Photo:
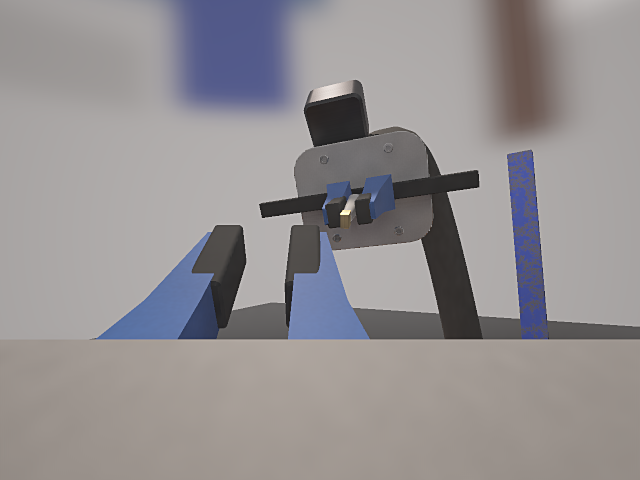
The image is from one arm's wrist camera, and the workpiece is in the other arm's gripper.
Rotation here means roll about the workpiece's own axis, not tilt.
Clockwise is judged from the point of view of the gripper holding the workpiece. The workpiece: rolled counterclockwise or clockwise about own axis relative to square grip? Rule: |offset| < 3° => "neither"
Counterclockwise
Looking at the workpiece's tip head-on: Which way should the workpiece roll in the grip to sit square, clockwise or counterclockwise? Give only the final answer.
Counterclockwise
